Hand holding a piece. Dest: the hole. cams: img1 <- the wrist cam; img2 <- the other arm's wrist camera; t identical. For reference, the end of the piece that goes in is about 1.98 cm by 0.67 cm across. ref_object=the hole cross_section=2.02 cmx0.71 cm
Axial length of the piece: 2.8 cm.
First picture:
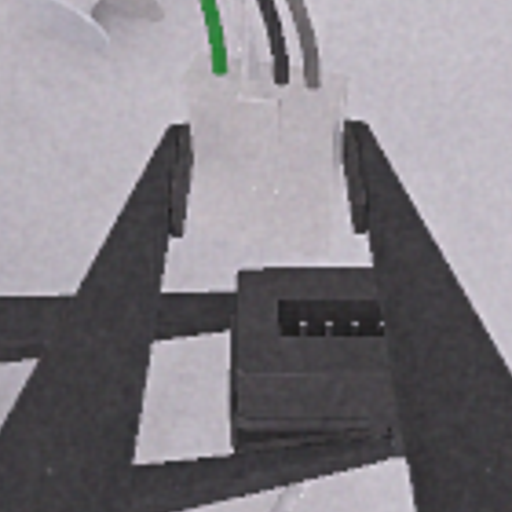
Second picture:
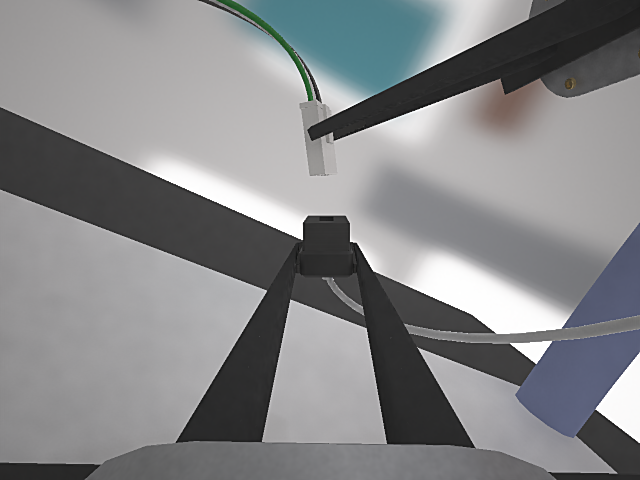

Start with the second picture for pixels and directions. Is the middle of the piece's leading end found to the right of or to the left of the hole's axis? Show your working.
Leading end at (324, 175), hole at (326, 218)
Gap along the axis ≈ 20.2 mm
Pushed straight in, it lands at (324, 221)
Its miss has a component of 1.8 px left
Scale that way ≈ 2.16 px/mm
Offset = 1.8 / 2.16 = 0.8 mm
=> left
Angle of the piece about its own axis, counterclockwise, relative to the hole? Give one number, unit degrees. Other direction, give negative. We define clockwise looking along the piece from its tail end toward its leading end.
-16
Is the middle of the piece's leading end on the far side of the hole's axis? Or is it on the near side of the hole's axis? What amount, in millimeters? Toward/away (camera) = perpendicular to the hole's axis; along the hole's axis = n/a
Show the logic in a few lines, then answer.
The second picture: leading end at (324, 175), hole at (326, 218)
The first picture: leading end at (268, 233), hole at (342, 317)
Let g be the gap along the axis, d the offset away from the second picture's camera, and s the offset to the right in the second picture
s ≈ -0.8 mm
In the second picture it looks 18.9 mm out along the axis: 0.99 g + 0.11 d = 18.9
In the first picture it looks -11.5 mm across the axis (right is positive): 0.99 d + 0.11 s = -11.5
Solving: g = 20.4 mm, d = -11.5 mm
=> 11.5 mm to the near side
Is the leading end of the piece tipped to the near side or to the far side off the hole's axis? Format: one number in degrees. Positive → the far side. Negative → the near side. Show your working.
If it were straight, the piece would be seen about 92° from end-on
It's seen about 92° from end-on
Its tail end leans 92 - 92 = 0°
=> 0
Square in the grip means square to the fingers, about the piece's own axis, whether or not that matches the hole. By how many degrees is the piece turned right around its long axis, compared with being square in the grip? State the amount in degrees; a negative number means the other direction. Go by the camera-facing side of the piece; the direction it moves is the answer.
-16
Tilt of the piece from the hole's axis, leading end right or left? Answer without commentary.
right
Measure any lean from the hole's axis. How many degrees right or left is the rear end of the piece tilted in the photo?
7° left.
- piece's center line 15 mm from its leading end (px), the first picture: (267, 154)
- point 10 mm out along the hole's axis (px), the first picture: (344, 278)
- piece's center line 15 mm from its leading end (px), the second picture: (320, 139)
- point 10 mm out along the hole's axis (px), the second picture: (326, 197)
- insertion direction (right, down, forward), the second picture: [0.01, 0.98, 0.18]
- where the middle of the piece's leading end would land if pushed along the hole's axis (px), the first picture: (269, 314)
